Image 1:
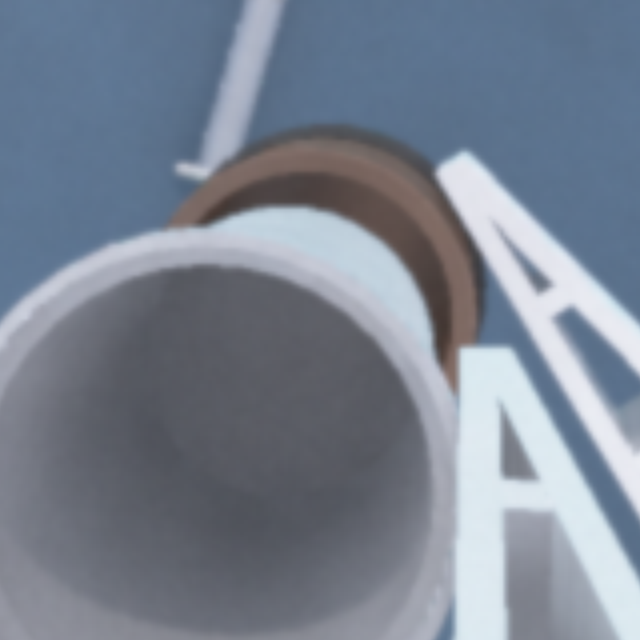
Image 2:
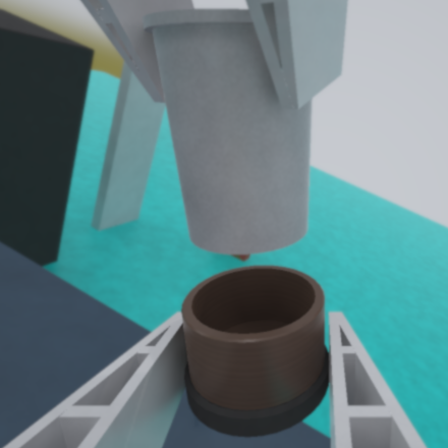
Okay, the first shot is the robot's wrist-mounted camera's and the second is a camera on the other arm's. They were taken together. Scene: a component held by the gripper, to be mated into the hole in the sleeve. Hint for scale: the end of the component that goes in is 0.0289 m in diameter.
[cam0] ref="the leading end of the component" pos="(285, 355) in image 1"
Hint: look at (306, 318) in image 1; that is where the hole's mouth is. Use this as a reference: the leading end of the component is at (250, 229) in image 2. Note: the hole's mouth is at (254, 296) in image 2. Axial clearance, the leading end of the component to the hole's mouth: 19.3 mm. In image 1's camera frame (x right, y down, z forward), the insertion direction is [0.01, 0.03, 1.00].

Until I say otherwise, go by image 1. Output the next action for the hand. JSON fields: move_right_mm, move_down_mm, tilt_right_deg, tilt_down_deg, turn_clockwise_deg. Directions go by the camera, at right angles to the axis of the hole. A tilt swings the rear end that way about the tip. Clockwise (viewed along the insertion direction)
{"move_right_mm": 0.0, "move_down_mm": -0.2, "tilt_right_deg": 0, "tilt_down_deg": 0, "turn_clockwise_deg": 0}
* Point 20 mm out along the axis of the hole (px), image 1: (284, 354)
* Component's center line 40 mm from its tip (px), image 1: (218, 472)
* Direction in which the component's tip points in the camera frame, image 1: [0.01, 0.03, 1.00]
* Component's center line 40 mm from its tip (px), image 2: (238, 57)
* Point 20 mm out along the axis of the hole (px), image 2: (250, 226)
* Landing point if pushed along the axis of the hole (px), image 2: (254, 296)
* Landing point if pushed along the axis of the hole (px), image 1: (306, 320)
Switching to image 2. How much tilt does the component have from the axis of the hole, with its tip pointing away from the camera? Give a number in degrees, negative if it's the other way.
0
